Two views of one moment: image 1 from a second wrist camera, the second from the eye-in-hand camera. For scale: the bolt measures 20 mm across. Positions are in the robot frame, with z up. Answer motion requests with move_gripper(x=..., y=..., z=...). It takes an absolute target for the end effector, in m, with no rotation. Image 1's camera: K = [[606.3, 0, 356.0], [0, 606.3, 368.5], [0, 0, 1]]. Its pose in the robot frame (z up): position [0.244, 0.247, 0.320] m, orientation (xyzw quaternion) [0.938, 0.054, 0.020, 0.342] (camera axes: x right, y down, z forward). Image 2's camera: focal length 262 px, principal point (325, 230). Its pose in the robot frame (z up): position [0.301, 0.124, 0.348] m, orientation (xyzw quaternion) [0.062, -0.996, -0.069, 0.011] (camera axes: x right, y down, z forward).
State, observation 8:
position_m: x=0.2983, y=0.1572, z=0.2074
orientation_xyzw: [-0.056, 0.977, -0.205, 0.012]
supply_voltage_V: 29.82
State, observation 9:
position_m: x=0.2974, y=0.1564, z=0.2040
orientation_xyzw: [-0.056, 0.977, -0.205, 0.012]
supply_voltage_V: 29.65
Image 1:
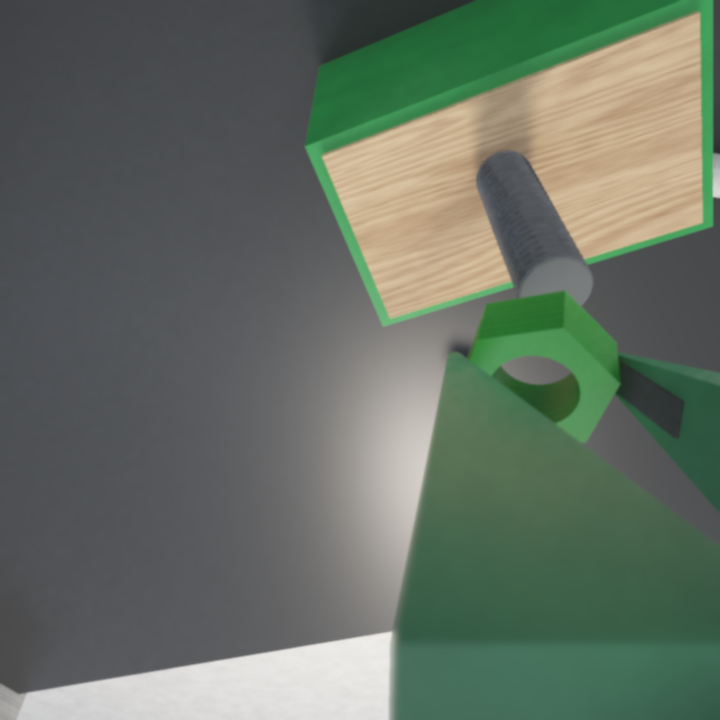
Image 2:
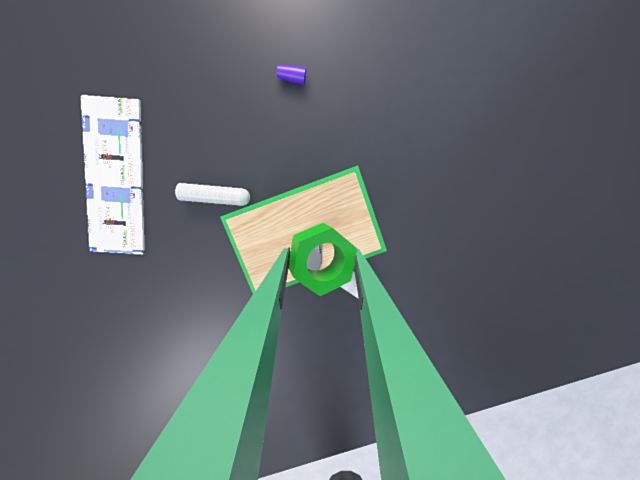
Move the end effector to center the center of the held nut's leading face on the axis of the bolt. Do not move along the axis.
move_gripper(x=0.3032, y=0.1655, z=0.2040)
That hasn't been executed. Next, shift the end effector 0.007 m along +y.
move_gripper(x=0.2974, y=0.1634, z=0.2040)
